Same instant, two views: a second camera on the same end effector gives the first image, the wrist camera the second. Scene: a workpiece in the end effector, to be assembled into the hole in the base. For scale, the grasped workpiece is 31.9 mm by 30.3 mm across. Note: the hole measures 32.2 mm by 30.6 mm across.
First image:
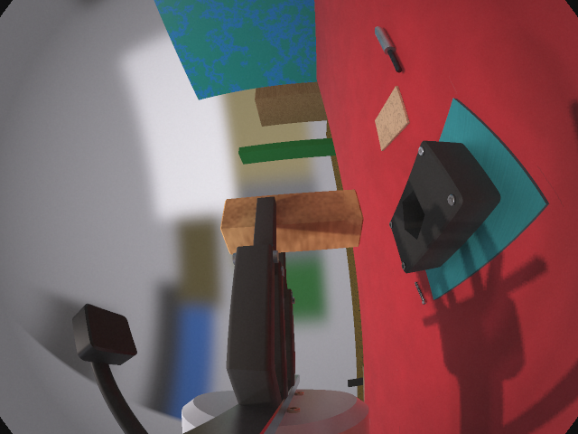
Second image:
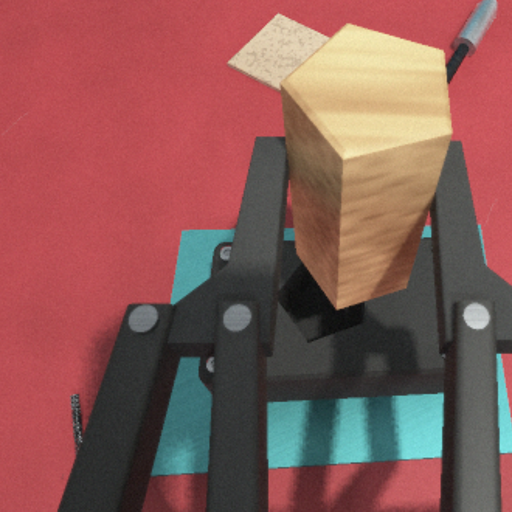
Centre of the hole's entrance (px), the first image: (412, 215)
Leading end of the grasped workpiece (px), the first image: (356, 217)
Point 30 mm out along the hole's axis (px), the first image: (371, 219)
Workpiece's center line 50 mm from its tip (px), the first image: (269, 223)
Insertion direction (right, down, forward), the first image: [0.99, -0.08, -0.06]
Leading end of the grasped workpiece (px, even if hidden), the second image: (356, 255)
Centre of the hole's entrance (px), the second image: (324, 294)
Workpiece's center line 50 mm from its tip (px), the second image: (366, 157)
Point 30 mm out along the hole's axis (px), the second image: (323, 259)
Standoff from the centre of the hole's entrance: 43 mm
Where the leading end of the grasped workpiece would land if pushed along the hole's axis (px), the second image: (353, 307)
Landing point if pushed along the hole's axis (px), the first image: (419, 212)
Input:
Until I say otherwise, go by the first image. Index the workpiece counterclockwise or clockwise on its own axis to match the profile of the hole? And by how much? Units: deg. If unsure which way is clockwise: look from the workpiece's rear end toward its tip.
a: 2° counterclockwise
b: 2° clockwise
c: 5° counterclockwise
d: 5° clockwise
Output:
a
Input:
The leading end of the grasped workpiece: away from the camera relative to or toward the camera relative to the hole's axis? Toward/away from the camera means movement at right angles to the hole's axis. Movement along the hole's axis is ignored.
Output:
Toward
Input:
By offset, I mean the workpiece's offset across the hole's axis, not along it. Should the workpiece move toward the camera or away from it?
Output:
away
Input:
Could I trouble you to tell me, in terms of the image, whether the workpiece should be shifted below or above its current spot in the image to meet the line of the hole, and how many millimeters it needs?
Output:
Below, 2 mm
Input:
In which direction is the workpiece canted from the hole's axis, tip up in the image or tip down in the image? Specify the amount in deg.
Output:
Down, 1°
